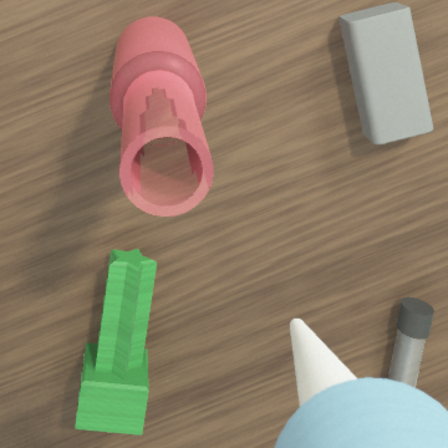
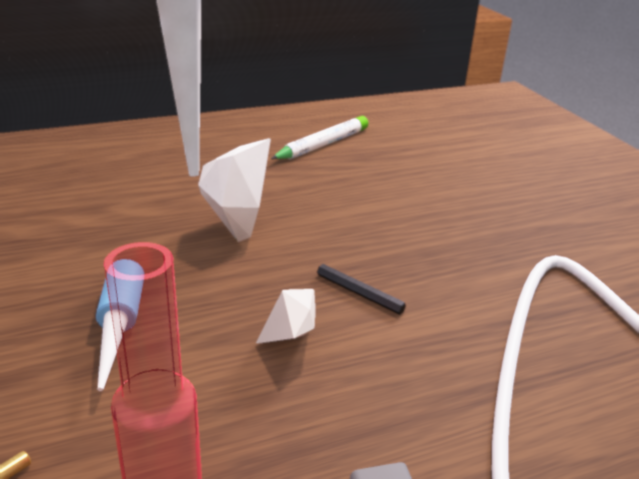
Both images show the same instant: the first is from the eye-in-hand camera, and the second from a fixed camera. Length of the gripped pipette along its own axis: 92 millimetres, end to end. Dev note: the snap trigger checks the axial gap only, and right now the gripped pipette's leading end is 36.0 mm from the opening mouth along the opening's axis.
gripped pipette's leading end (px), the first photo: (297, 325)
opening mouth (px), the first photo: (166, 171)
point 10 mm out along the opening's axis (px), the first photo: (168, 190)
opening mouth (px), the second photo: (138, 260)
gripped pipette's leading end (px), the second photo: (194, 175)
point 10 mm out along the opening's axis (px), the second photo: (135, 231)
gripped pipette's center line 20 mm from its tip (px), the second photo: (187, 94)
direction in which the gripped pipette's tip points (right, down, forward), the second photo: [0.03, 0.96, 0.28]
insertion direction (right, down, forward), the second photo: [-0.05, 0.84, 0.53]
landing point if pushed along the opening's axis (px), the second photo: (200, 289)
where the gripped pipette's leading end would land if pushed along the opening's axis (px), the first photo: (259, 228)

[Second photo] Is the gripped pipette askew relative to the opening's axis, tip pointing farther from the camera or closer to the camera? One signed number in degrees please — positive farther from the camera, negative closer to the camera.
-17

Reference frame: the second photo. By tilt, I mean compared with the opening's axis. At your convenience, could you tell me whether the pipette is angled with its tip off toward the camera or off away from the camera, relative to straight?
Toward

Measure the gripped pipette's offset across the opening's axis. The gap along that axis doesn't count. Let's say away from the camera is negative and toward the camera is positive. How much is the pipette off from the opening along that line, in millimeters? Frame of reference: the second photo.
+17 mm

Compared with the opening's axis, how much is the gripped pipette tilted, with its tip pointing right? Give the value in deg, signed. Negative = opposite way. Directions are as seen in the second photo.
1

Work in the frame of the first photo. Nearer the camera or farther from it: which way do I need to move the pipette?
Nearer the camera.

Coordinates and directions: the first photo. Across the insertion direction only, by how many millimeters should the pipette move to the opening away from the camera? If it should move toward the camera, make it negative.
-18 mm
